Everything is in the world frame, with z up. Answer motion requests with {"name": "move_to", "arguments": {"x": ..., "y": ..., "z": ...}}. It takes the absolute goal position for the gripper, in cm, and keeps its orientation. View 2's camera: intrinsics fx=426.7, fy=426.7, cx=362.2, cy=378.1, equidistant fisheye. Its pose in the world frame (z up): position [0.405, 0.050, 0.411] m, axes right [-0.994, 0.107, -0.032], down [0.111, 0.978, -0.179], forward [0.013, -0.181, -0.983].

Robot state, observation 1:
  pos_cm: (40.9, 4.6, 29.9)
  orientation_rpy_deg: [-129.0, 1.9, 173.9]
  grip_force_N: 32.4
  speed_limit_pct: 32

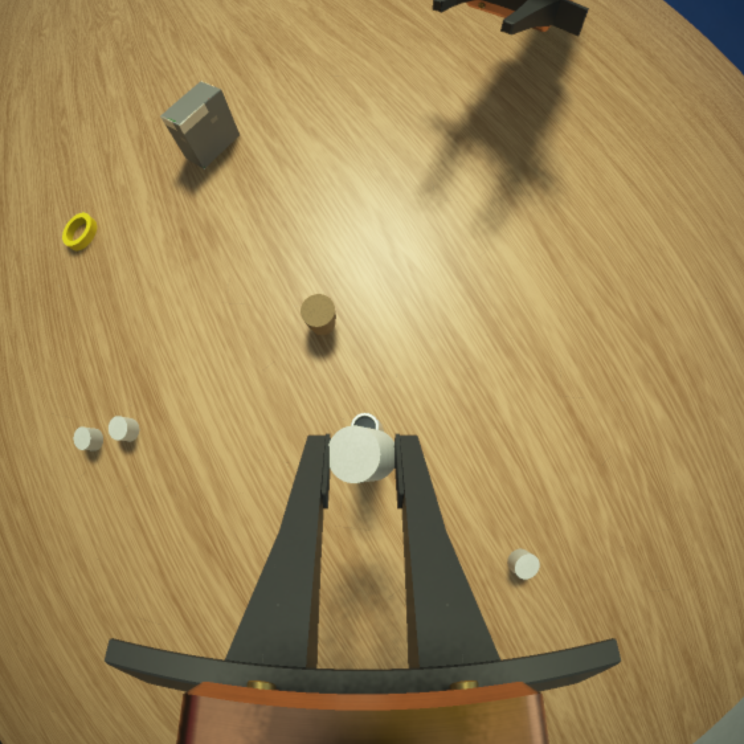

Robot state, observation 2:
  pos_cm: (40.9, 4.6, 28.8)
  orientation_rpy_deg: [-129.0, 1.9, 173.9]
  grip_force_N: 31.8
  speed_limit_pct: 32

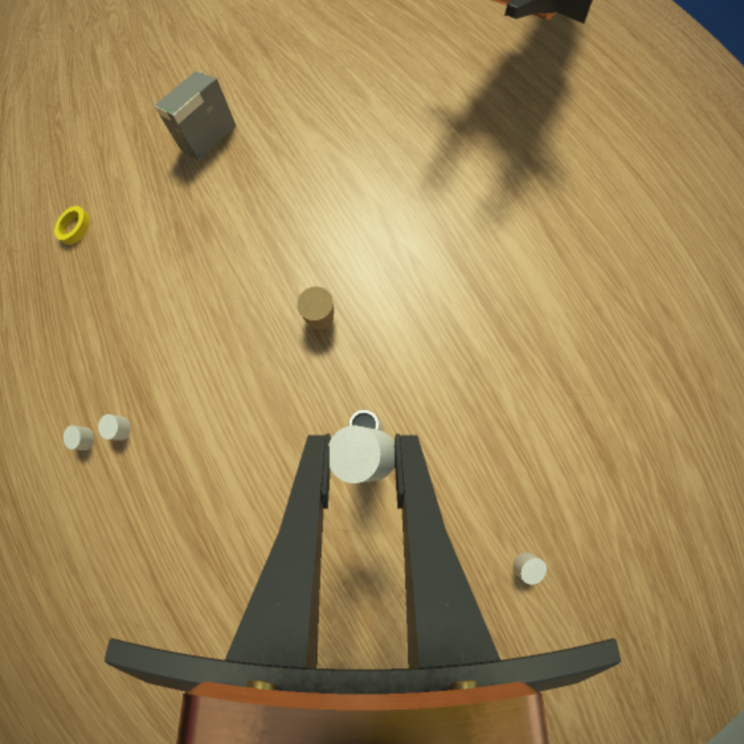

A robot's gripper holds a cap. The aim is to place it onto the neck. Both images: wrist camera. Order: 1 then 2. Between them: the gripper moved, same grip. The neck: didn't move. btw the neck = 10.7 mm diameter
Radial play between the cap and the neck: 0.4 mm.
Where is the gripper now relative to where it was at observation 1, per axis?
(0.0, 0.0, -1.1)
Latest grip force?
31.8 N
